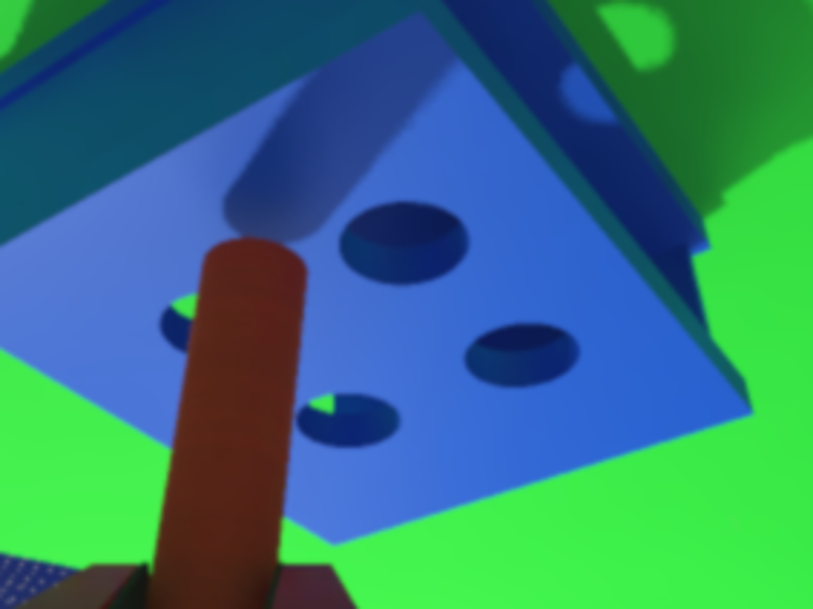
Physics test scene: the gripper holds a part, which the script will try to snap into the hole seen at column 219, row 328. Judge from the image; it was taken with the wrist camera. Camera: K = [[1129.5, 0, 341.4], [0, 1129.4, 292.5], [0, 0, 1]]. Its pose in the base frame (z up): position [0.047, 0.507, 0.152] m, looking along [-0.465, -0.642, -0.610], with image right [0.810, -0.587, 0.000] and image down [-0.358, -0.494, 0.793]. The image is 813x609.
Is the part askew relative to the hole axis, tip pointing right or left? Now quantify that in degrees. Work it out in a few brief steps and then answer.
Tip at (255, 269)
30 mm back along its center line: (229, 464)
If it were straight, that would be at (244, 458)
The difference has a component of 14.2 px left
At about 8.05 px/mm, that's 14.2 / 8.05 = 1.8 mm
Its rear end leans asin(1.8 / 30) = 3° that way, so its tip points right
=> 3° right

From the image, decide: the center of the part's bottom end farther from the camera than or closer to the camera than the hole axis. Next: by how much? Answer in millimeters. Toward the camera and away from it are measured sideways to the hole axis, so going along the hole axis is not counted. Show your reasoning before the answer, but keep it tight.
Tip at (255, 269), hole at (219, 328)
Gap along the axis ≈ 7.0 mm
Pushed straight in, it lands at (257, 231)
Its miss has a component of 99.1 px closer to the camera
Scale that way ≈ 4.03 px/mm
Offset = 99.1 / 4.03 = 24.6 mm
=> 24.6 mm closer

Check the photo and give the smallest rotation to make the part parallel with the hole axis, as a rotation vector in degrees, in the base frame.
[0, 5, 0]

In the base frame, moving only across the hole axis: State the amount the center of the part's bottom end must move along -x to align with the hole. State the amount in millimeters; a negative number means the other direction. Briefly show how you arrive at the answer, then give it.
Move right ≈ -4.7 mm, along [0.74, -0.68, 0.00]
Move farther from the camera ≈ 24.6 mm, along [-0.68, -0.74, 0.00]
x: -4.7 × 0.74 + 24.6 × -0.68 = -20.2 mm
=> 20.2

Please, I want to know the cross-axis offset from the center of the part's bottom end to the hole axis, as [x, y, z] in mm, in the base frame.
[-20.1, -14.9, 0.0]

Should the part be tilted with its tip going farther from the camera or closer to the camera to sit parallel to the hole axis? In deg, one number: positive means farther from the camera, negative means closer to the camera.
4

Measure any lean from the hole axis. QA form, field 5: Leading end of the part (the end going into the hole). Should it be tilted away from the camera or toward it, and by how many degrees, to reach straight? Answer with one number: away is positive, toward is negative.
4°

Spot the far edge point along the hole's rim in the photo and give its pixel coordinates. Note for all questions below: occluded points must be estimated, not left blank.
(217, 361)

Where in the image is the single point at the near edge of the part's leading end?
(258, 238)

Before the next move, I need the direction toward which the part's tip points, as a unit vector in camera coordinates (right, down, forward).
[0.07, -0.82, 0.56]

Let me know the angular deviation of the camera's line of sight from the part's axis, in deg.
55

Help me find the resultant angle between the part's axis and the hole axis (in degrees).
5
